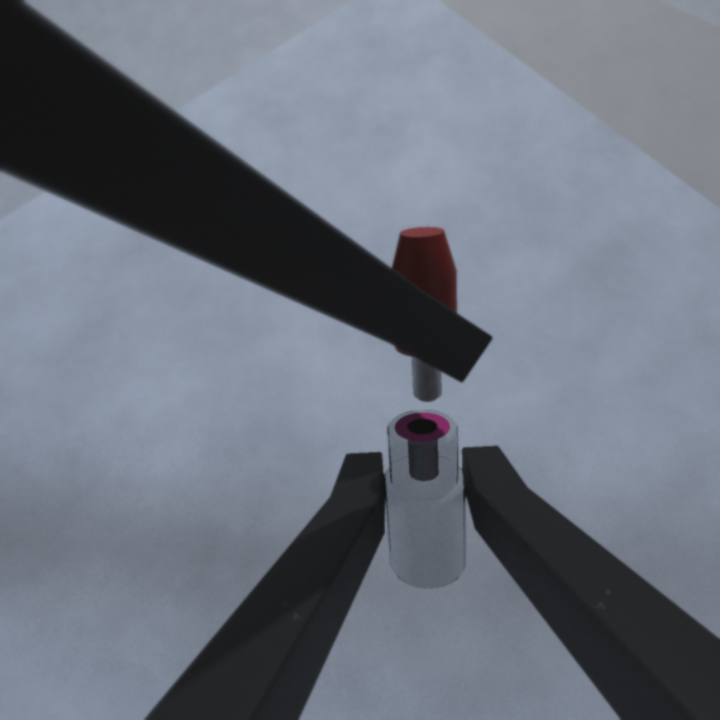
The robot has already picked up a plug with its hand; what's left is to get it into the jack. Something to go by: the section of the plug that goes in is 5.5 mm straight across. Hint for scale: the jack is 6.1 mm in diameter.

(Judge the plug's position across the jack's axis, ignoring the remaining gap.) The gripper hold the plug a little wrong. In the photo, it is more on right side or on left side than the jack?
Right side
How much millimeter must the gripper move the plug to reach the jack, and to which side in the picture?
1.3 mm to the left
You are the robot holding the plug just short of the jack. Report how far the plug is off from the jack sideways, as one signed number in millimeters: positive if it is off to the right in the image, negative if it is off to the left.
+1.3 mm
